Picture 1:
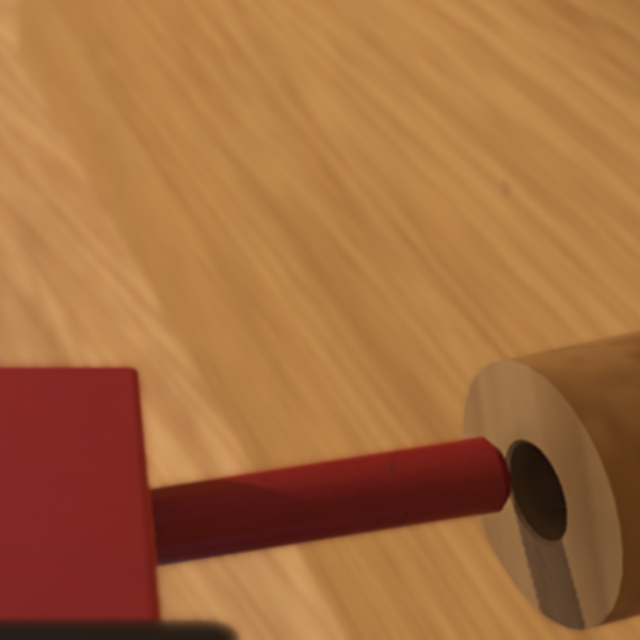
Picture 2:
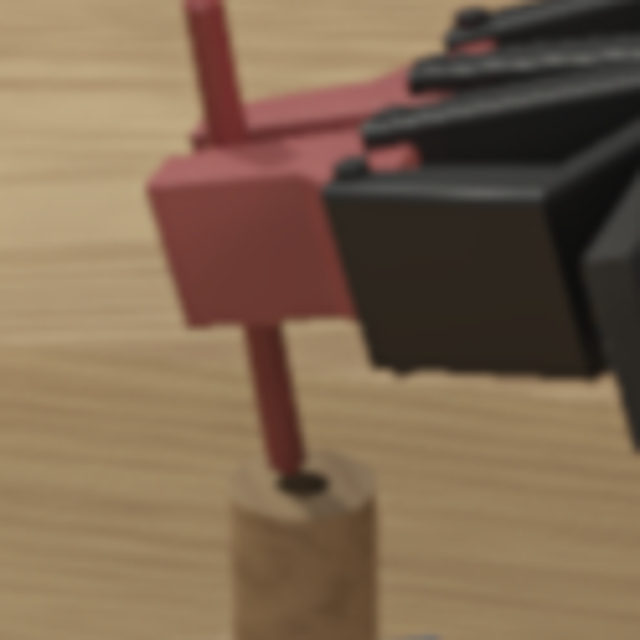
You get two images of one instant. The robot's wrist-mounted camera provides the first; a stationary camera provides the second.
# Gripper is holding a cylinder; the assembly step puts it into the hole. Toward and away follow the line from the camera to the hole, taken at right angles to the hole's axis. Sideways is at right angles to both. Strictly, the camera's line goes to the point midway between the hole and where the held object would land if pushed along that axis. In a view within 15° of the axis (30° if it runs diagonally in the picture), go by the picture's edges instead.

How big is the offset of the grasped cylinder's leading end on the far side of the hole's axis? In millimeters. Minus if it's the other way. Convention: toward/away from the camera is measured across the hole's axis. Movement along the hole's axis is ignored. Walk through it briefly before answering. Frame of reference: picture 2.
Picture 2: tip at (288,467), hole at (302,483)
Picture 1: tip at (499,472), hole at (534,492)
Let g be the gap along the axis, d the offset away from picture 2's camera, and s the offset to the right in picture 2
s ≈ -1.7 mm
In picture 2 it looks 1.9 mm out along the axis: 0.88 g + 0.48 d = 1.9
In picture 1 it looks -1.8 mm across the axis (down is positive): -0.79 d + 0.61 s = -1.8
Solving: g = 1.6 mm, d = 1.0 mm
=> 1.0
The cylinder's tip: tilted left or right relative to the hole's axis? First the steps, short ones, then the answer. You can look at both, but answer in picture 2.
Tip at (288,467)
50 mm back along its center line: (223,110)
If it were straight, that would be at (281,102)
The difference has a component of 58.4 px left
At about 8.3 px/mm, that's 58.4 / 8.3 = 7.0 mm
Its tail end leans asin(7.0 / 50) = 8° that way, so its tip points right
=> Right
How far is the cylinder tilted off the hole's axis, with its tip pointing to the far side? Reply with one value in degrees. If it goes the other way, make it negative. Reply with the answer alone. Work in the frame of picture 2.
1
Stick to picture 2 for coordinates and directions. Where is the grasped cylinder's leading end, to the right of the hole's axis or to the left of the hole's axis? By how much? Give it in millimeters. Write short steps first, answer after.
Tip at (288,467), hole at (302,483)
Gap along the axis ≈ 1.7 mm
Pushed straight in, it lands at (288,479)
Its miss has a component of 13.9 px left
Scale that way ≈ 8.01 px/mm
Offset = 13.9 / 8.01 = 1.7 mm
=> Left, 1.7 mm
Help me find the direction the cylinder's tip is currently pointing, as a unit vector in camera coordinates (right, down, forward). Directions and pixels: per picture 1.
[0.99, -0.13, 0.07]
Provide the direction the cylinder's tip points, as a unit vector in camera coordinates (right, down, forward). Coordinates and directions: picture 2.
[0.19, 0.88, 0.43]
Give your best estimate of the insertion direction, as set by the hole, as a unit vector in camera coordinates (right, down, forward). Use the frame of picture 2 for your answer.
[0.05, 0.90, 0.43]
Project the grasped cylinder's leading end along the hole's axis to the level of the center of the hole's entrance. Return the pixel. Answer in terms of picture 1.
(520,467)
